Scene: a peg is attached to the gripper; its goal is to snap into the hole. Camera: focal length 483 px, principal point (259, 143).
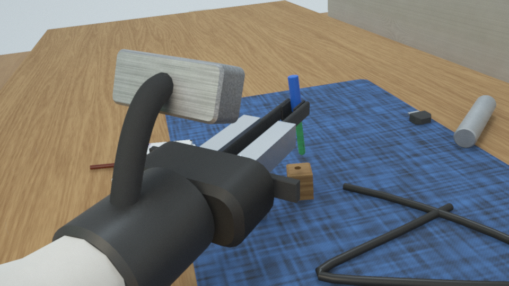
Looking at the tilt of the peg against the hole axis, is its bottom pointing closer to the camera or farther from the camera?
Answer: Closer

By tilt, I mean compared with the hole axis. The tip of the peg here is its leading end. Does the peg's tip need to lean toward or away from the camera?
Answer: It needs to lean away from the camera.

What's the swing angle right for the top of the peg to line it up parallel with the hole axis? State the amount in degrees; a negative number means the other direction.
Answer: 4
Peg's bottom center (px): (302, 154)
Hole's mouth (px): (297, 167)
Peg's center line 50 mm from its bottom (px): (295, 99)
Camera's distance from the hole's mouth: 42.3 cm
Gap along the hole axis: 13 mm
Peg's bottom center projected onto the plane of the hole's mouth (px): (303, 168)
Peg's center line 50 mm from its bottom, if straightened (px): (299, 99)
